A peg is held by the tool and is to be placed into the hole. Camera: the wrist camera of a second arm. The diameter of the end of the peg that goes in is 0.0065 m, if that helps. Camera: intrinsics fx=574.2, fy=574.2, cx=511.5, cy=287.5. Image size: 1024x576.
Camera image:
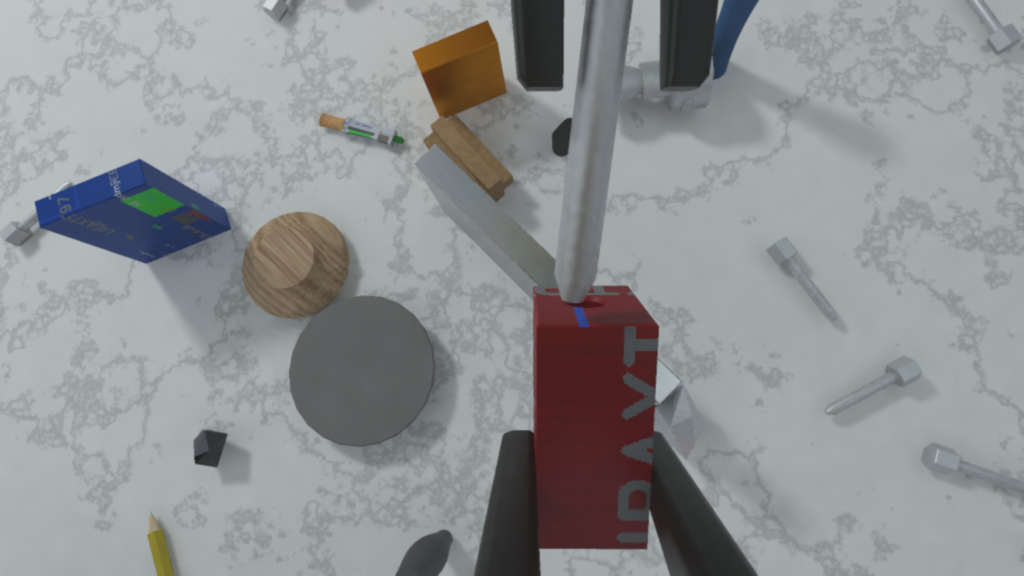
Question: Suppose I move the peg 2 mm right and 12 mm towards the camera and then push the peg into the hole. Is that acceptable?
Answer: Not yet. That move goes the wrong way. Swing the peg's tail end 6° left, pivoting on its tip. Move the peg 2 mm right and 12 mm away from the camera. Then push it straight in.
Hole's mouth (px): [586, 301]
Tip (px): [572, 300]
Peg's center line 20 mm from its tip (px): [588, 170]
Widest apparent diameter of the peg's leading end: 21 px
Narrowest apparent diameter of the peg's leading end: 5 px
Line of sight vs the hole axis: 75°
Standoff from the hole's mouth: 4 mm
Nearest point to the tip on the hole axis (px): [586, 282]
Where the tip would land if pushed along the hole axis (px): [571, 321]
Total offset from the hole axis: 13 mm
